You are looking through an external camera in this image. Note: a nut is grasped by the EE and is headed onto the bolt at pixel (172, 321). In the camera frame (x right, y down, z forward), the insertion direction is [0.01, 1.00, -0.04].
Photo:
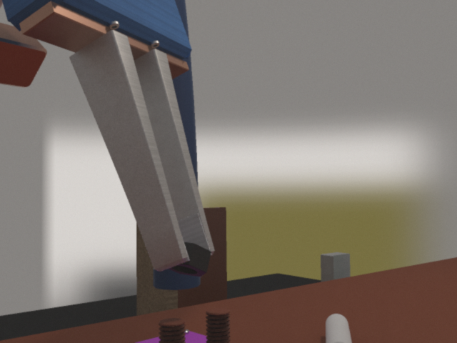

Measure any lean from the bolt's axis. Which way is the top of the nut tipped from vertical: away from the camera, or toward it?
away

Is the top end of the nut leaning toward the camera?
No

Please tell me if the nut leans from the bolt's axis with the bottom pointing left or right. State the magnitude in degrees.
14° left

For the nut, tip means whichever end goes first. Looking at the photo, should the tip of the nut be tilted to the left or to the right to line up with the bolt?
To the right.

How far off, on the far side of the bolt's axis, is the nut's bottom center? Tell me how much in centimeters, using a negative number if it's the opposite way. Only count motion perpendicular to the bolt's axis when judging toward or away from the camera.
0.91

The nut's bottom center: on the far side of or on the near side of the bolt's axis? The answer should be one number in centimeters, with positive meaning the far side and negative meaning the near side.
0.91
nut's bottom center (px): (184, 269)
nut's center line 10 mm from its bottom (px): (189, 249)
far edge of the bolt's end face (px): (172, 317)
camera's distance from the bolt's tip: 23.3 cm
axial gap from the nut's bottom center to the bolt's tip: 2.10 cm
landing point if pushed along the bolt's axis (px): (184, 315)
